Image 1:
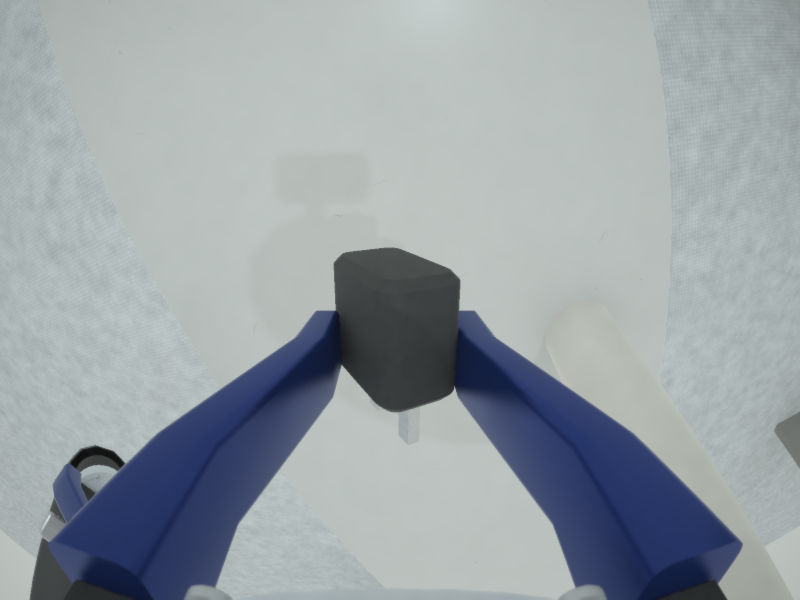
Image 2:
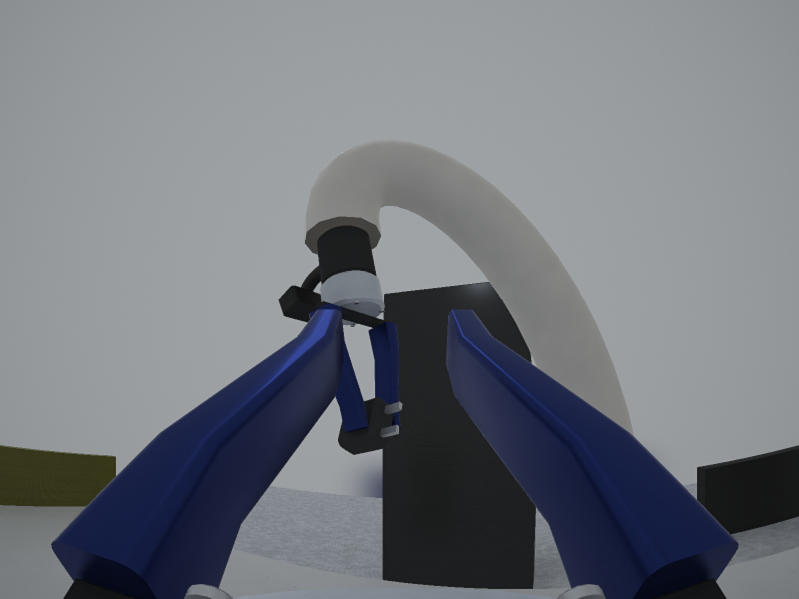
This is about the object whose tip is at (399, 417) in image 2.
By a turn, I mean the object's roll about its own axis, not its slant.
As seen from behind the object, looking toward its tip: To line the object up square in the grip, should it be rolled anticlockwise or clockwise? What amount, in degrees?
clockwise, 28°
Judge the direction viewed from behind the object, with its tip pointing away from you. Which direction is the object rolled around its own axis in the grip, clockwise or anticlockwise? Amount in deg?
anticlockwise, 28°
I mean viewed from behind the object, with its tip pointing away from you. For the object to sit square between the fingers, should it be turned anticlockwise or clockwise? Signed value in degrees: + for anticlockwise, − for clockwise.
-28
